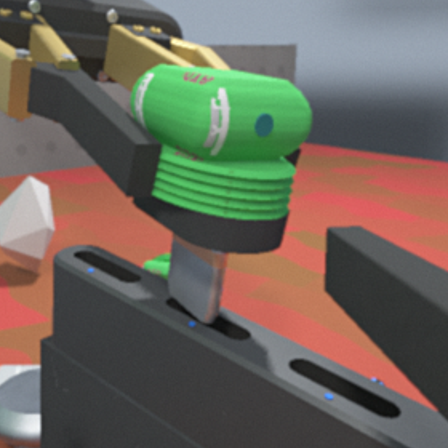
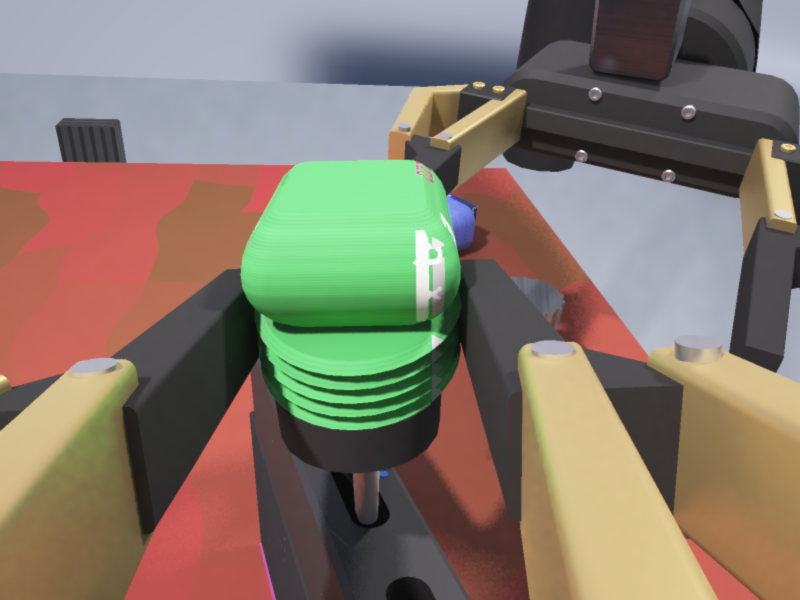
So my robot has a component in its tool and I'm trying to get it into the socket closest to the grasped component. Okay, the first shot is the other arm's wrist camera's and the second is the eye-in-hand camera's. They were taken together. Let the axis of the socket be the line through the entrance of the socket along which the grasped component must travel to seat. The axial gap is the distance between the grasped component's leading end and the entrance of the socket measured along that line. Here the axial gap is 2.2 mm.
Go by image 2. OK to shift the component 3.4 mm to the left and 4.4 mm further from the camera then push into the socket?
No. Swing the component's back end 2° to the right and 3° further from the camera, pivoting on its tip. Roll it 20° anticlockwise, as seen from its back end. Then make that move, and guide it straight in.
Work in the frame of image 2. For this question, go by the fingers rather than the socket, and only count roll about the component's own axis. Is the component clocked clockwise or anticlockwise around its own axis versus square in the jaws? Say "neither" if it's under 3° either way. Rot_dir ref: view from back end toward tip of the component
neither
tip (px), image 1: (190, 306)
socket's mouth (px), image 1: (206, 317)
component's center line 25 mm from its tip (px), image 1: (200, 229)
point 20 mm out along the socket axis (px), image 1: (215, 257)
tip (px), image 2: (369, 485)
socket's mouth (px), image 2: (354, 481)
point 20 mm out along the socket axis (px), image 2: (353, 407)
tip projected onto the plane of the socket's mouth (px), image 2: (369, 493)
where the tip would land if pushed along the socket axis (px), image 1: (189, 312)
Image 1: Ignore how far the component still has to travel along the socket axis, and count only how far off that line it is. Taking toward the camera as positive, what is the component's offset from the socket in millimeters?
-1.5 mm
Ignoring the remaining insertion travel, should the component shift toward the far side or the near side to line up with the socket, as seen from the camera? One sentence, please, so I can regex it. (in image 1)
It should shift toward the near side.
